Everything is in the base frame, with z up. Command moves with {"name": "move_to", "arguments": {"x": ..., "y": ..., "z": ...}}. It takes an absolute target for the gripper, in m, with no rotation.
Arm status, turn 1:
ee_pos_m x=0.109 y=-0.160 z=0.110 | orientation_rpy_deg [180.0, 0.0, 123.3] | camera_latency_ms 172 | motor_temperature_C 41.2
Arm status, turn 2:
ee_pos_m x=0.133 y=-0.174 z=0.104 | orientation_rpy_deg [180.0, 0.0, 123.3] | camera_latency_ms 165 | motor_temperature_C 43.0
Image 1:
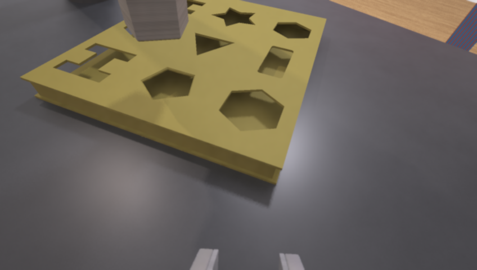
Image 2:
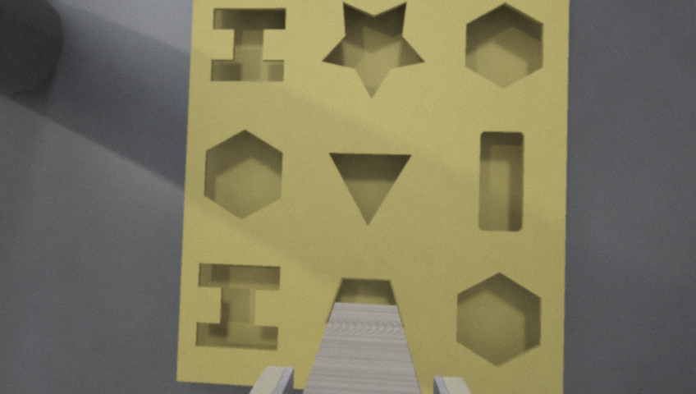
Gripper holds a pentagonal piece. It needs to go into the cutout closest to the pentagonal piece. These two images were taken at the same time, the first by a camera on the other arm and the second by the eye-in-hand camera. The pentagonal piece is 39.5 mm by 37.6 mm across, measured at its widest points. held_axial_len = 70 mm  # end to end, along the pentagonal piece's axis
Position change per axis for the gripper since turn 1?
x=0.024 y=-0.014 z=-0.006

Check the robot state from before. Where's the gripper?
x=0.133 y=-0.174 z=0.104

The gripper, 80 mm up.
{"name": "move_to", "arguments": {"x": 0.133, "y": -0.174, "z": 0.184}}
